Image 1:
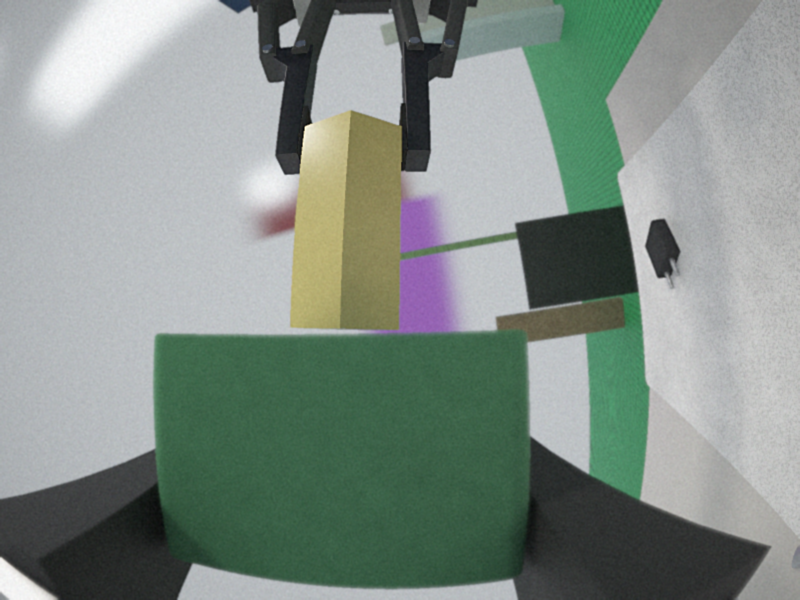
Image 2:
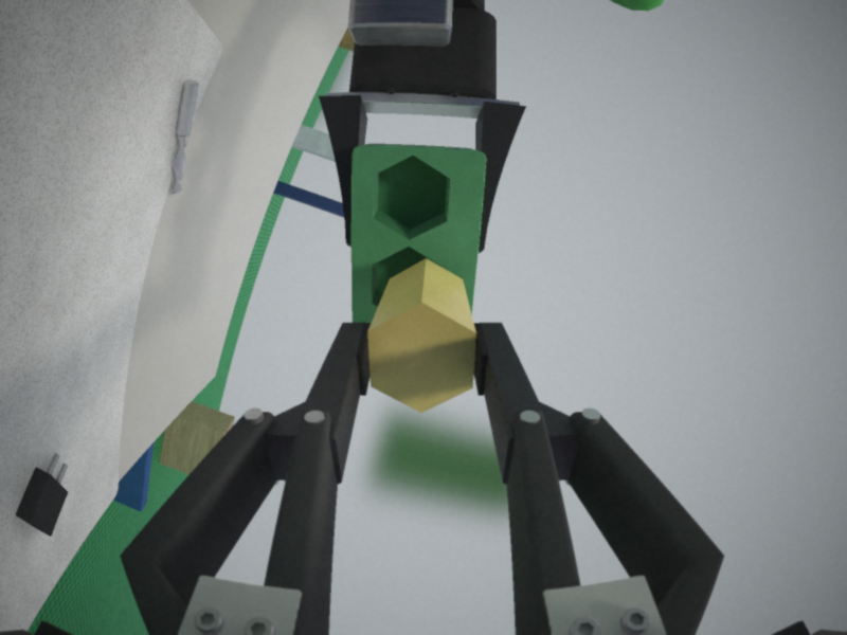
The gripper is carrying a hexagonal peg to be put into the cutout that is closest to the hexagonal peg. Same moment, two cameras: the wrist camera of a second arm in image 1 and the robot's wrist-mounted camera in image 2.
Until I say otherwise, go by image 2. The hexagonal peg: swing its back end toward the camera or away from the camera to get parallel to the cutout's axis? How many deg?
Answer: away, 5 deg
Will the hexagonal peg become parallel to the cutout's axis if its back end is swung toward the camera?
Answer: no
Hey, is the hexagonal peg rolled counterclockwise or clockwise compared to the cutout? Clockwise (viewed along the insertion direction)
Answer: counterclockwise
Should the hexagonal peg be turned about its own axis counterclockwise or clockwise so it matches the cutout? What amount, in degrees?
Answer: clockwise, 3 deg
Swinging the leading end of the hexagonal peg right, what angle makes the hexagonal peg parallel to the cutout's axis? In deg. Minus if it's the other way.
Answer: -2
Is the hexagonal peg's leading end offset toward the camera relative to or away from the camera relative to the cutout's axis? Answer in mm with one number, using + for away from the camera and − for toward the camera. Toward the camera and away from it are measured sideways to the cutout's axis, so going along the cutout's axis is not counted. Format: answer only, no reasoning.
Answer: 3
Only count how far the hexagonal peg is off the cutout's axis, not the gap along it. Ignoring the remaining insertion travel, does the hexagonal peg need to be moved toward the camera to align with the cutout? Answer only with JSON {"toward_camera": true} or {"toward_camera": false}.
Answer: {"toward_camera": true}
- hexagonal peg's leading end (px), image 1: (346, 329)
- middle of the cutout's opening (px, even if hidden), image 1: (374, 353)
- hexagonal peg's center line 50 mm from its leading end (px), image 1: (351, 190)
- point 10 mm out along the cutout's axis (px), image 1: (373, 323)
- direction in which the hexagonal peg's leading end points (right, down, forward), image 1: [-0.01, 1.00, -0.10]
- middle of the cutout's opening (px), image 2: (407, 286)
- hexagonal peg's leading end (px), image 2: (426, 299)
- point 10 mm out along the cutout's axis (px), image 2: (406, 293)
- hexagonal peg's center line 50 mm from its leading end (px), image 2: (423, 336)
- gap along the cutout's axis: 9 mm
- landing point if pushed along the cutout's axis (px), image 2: (425, 292)
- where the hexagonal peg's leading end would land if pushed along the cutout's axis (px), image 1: (346, 354)
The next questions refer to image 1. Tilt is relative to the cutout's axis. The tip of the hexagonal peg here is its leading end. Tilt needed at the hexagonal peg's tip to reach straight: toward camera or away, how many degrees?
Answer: Toward, 6°
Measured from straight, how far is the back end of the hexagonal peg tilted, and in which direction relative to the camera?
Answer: 6°, toward the camera
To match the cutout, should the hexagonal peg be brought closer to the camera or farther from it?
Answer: Closer
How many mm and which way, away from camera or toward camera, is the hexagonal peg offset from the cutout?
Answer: 4 mm away from the camera.
